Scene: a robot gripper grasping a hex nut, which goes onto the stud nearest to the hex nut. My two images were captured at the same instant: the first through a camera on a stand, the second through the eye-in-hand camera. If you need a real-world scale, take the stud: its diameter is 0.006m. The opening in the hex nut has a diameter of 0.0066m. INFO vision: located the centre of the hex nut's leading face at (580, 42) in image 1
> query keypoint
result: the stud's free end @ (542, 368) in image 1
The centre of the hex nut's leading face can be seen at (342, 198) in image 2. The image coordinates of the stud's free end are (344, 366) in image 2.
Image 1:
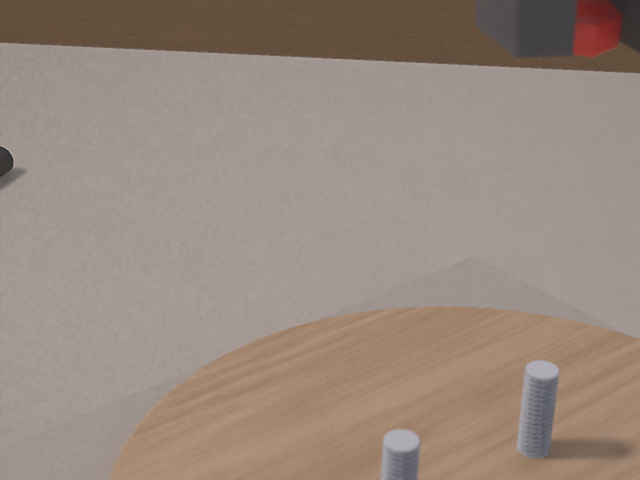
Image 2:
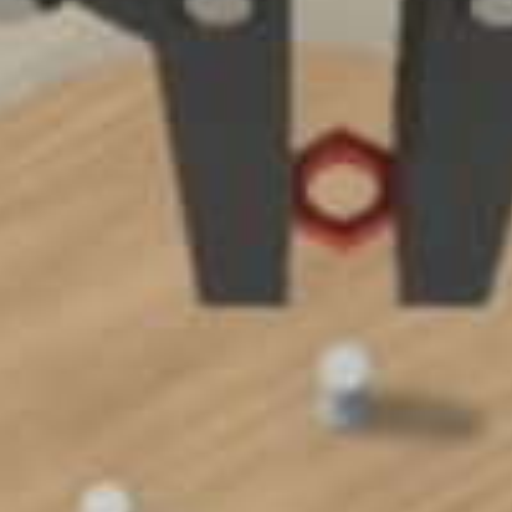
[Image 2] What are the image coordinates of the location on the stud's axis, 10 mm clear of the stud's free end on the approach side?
(347, 338)

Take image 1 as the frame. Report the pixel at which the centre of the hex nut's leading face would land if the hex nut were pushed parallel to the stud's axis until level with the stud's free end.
(539, 382)

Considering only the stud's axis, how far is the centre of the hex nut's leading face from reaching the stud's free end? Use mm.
59.7 mm

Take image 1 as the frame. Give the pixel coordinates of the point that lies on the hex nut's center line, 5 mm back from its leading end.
(584, 10)

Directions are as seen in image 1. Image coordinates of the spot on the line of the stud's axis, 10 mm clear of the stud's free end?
(548, 318)

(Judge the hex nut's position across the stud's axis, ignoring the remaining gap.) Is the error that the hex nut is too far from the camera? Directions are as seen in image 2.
No

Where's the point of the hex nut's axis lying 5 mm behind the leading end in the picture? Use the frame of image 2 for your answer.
(342, 182)

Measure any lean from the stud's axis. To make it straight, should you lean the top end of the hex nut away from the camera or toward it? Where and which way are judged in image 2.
away

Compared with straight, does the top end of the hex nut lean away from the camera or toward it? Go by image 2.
toward

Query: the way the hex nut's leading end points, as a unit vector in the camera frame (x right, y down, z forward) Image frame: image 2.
[0.02, 0.23, 0.97]

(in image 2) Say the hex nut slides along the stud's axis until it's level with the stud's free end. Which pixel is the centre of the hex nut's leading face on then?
(330, 398)

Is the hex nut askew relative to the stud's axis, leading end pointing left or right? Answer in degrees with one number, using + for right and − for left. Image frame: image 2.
+1
